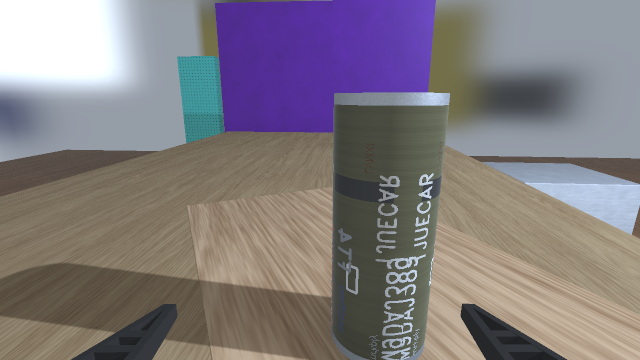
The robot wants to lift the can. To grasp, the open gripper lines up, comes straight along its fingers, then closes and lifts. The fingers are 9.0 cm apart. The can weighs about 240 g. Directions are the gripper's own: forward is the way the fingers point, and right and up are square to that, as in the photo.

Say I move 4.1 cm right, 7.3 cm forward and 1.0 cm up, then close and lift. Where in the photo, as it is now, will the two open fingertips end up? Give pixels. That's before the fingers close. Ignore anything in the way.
(311, 204) and (480, 204)

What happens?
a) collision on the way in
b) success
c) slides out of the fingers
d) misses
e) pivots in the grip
b

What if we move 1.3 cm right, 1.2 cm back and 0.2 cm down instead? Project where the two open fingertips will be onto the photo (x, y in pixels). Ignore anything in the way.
(206, 345) and (525, 344)

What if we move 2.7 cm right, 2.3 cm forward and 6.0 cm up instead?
(267, 113) and (533, 113)

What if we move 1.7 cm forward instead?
(196, 280) and (441, 280)
